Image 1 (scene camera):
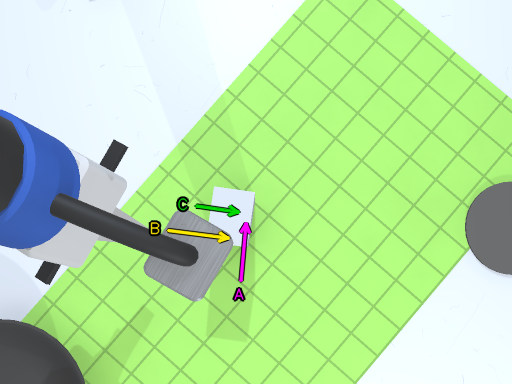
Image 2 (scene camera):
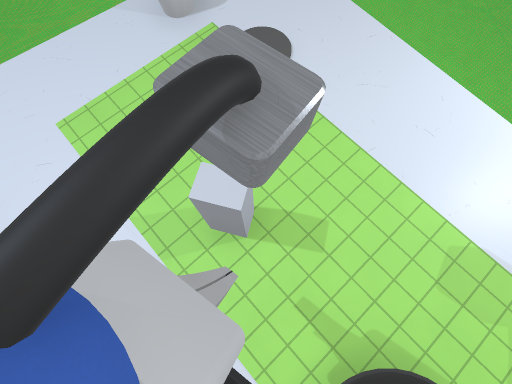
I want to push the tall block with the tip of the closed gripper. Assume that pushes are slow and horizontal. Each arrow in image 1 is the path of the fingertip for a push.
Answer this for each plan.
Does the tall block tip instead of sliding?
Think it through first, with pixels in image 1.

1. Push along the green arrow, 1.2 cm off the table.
Center of mass: (232, 219)
Path: (196, 206) to (237, 212)
The push is 1.2 cm up, and the edge of the base is 1.8 cm past the center of mass.
Tipping takes table friction over about 1.5, and most tables have less.
Answer: No
